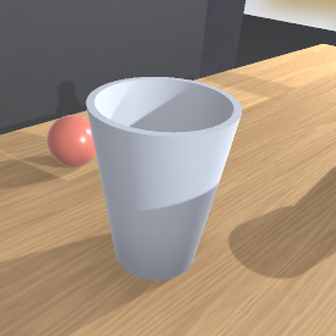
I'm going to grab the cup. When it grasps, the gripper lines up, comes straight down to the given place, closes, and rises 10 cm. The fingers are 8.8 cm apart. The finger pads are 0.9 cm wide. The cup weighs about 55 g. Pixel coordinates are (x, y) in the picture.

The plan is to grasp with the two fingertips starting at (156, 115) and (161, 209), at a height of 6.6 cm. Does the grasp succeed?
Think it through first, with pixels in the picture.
Way in: clear.
The fingers overlap it by 2.6 cm from their tips.
Width at the pads: 6.6 cm
Once gripped, the pads press on it head-on.
Weight: about 55 g
Center of mass: (158, 188), 0.2 cm horizontally from the middle of where it's gripped
The pads can hold that.
Answer: Yes.
